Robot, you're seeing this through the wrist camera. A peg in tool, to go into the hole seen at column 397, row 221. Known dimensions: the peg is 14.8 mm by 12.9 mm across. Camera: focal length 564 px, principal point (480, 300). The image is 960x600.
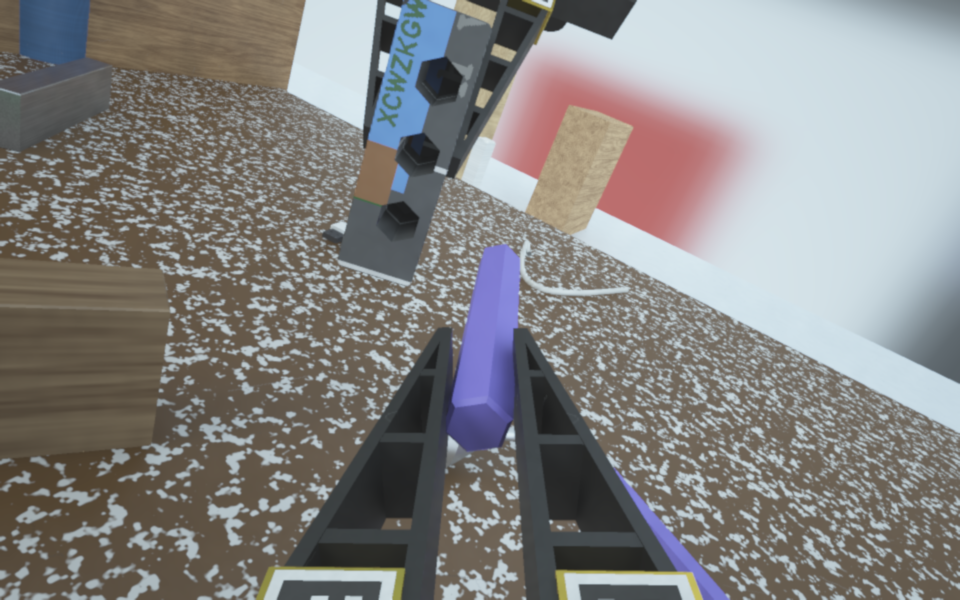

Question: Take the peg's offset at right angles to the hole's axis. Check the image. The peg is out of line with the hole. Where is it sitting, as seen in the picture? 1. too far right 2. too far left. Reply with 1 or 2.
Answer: 1
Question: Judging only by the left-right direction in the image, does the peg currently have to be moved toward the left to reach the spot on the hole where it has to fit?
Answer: Yes
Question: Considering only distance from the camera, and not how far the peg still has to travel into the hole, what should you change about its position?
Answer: Move it closer to the camera
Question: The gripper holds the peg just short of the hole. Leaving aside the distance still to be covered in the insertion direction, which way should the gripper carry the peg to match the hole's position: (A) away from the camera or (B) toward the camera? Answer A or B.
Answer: B
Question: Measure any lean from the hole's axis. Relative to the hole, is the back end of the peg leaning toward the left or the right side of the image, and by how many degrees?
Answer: Toward the left side, 4 degrees
